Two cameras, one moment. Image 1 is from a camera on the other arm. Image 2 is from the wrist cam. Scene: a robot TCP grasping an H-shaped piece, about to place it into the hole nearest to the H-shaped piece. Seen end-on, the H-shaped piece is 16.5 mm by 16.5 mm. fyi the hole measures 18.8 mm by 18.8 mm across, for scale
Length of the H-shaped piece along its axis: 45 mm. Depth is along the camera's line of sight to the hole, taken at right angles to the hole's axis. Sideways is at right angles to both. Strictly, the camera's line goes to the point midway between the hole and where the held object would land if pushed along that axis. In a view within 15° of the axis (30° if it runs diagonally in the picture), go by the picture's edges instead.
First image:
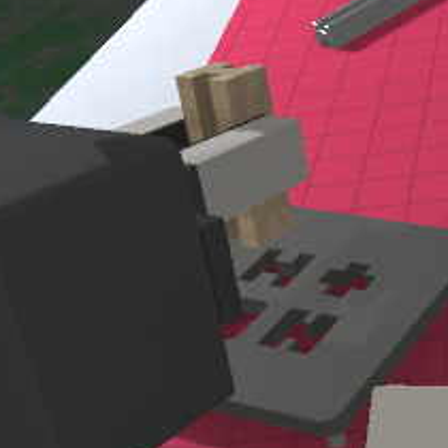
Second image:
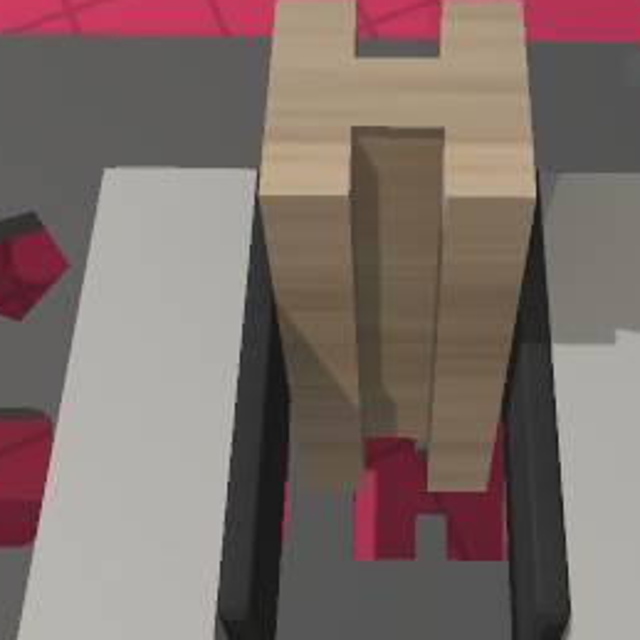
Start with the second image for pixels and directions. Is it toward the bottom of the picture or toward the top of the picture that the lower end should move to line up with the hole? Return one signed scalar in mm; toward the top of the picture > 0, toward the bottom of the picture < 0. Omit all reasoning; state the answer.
-0.3

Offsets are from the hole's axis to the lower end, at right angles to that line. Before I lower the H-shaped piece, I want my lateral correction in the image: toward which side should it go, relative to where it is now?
The right.

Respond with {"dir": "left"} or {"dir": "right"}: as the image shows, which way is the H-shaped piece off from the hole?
{"dir": "left"}

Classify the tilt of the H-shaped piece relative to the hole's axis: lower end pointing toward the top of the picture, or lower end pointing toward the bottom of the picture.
down

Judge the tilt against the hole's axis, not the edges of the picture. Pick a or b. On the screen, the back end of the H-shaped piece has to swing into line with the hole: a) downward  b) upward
a
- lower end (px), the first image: (253,234)
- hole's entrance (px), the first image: (299,330)
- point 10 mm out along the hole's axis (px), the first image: (289,303)
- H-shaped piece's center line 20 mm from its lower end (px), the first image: (239,164)
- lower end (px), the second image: (396,410)
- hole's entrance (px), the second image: (431,481)
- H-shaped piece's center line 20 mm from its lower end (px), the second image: (397,298)
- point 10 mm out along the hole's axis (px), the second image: (434,464)
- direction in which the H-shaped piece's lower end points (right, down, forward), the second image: [0.00, 0.55, 0.84]
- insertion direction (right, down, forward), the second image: [-0.01, 0.36, 0.93]
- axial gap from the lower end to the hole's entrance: 33.2 mm
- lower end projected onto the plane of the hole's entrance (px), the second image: (394,478)
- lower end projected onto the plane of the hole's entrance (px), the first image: (287,327)

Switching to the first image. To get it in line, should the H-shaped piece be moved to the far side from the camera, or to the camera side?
To the camera side, 3.5 mm.

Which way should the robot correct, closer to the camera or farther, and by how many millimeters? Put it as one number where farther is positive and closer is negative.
-3.5 mm
